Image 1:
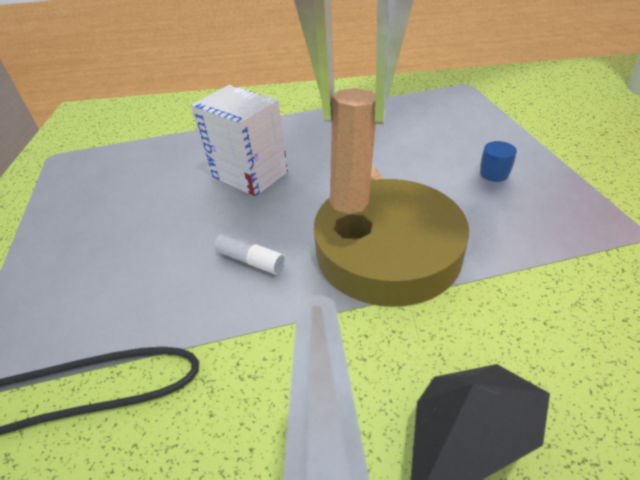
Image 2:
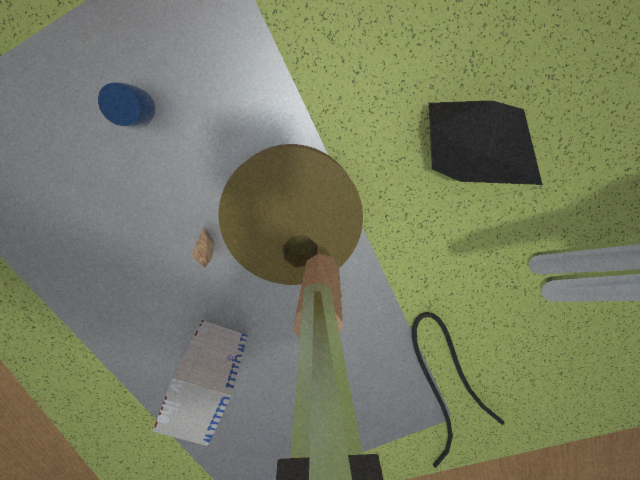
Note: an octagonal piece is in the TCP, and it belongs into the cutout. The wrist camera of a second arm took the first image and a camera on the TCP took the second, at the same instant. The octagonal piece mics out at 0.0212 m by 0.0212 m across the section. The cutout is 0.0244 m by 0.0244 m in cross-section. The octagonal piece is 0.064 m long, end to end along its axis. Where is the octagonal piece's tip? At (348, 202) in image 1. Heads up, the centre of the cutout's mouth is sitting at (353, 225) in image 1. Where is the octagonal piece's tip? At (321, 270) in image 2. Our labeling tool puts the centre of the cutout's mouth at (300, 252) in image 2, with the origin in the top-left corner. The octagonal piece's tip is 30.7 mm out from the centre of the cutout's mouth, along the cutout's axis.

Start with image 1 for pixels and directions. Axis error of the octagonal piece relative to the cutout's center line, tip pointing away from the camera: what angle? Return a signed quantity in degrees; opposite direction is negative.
-3

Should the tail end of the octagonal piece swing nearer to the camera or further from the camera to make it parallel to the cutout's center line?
Nearer

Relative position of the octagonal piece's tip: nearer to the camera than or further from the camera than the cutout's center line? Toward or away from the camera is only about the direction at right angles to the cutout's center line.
Nearer

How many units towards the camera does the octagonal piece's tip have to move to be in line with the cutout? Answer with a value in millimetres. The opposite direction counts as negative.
-14.1

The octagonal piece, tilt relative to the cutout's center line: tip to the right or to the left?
Left

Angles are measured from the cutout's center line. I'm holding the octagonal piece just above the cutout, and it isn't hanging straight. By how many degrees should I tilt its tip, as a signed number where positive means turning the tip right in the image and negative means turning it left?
4°
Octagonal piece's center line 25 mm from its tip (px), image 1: (351, 165)
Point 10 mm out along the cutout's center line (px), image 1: (352, 213)
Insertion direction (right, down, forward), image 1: [0.06, 0.73, 0.68]
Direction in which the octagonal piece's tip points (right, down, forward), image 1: [-0.01, 0.76, 0.64]
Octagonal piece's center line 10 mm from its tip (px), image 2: (321, 276)
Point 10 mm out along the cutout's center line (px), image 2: (299, 257)
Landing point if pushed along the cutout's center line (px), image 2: (319, 251)
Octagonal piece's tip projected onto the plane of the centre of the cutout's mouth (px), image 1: (349, 240)
